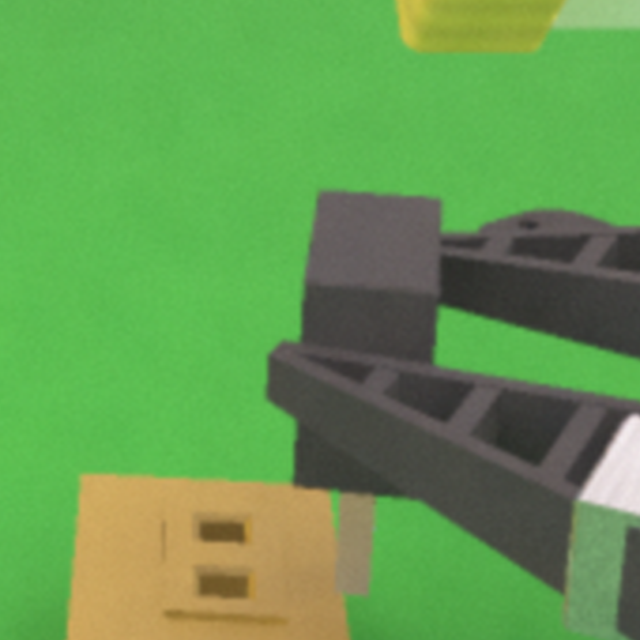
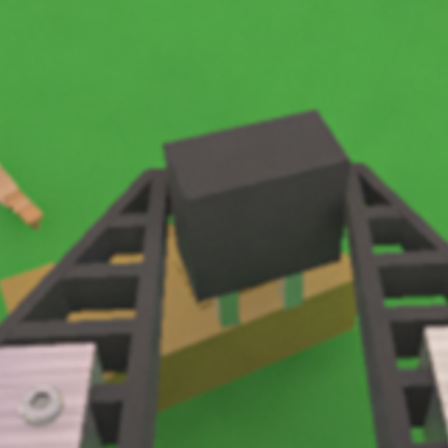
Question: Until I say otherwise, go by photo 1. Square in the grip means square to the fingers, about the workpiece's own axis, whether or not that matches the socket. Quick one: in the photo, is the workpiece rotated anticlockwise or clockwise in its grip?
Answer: It's rotated anticlockwise in its grip.

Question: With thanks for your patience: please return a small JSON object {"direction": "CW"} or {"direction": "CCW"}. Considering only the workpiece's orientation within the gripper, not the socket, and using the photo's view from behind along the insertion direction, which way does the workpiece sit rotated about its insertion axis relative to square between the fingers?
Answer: {"direction": "CCW"}

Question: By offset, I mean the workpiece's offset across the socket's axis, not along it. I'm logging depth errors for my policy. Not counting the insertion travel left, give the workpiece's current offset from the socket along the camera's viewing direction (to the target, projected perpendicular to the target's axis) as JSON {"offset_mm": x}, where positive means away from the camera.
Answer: {"offset_mm": -2.9}

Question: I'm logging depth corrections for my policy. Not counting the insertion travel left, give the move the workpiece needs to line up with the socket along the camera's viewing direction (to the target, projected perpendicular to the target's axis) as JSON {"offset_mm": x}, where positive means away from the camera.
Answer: {"offset_mm": 2.9}

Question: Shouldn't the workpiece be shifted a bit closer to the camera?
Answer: No

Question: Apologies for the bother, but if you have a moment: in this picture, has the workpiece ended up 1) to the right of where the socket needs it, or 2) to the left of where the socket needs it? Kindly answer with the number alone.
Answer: 1

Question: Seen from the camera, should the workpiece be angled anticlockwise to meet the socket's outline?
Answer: Yes
